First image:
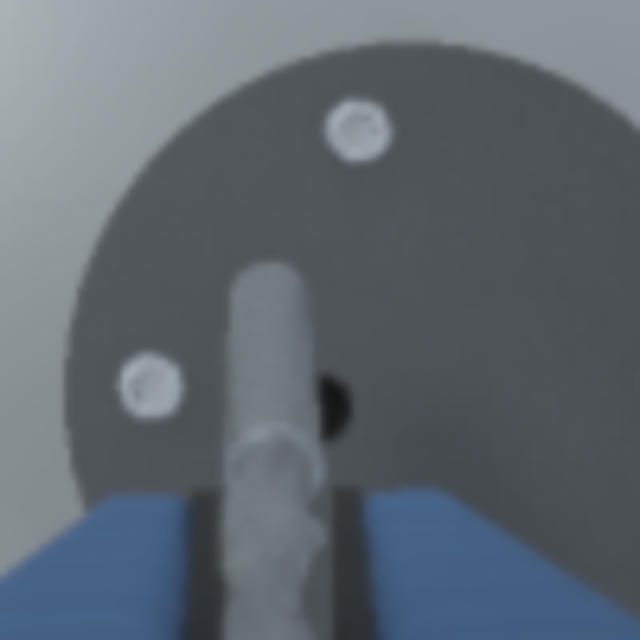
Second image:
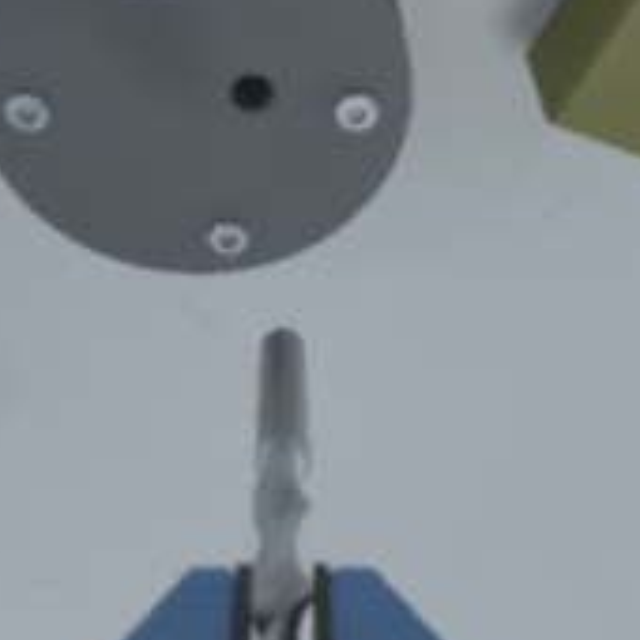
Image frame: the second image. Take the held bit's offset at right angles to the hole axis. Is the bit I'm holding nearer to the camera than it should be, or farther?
It's farther than it should be.
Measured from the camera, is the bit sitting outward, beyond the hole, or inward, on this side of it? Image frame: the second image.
Outward
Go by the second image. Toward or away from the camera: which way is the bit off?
Away from the camera
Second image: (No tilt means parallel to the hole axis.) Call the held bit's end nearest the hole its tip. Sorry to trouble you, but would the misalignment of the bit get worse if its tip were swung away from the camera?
Yes
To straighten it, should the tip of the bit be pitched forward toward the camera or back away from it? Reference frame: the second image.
The tip should be pitched forward toward the camera.
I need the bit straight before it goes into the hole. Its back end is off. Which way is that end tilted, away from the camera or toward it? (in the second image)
Toward the camera.
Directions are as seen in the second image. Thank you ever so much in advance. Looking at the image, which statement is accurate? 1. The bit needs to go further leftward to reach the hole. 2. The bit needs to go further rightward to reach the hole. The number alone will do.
1
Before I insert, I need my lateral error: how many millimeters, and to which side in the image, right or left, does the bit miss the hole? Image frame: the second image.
3 mm, right
